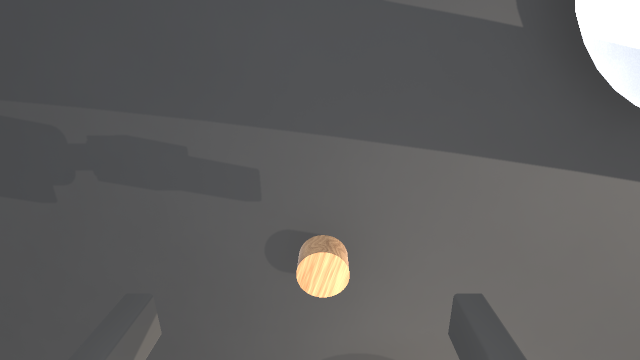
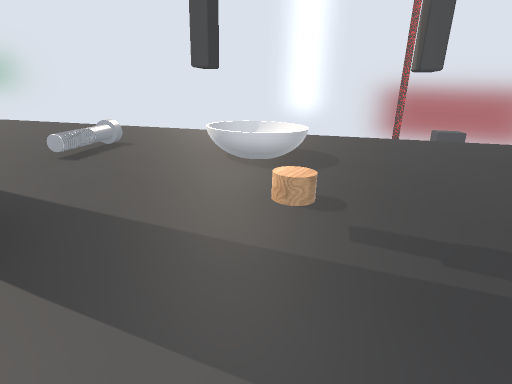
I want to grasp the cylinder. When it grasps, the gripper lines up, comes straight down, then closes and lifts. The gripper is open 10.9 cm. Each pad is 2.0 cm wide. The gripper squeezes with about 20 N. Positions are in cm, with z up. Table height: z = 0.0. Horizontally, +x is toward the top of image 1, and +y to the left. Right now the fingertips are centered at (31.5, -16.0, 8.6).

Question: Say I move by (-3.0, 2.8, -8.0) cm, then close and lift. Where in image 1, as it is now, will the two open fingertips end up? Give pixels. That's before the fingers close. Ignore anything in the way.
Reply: (184, 260) and (354, 260)

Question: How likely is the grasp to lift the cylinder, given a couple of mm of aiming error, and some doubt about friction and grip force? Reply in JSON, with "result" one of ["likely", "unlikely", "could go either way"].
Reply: {"result": "likely"}

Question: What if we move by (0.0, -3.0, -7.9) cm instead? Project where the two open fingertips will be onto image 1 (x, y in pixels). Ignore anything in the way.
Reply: (271, 220) and (454, 219)

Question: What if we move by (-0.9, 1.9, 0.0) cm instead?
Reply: (114, 332) and (397, 333)
